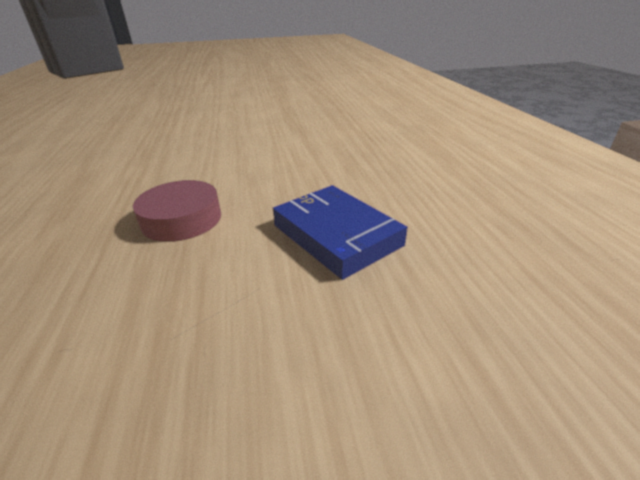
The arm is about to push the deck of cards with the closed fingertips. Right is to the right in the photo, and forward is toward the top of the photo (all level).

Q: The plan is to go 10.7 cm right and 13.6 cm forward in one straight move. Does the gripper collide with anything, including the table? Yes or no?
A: No
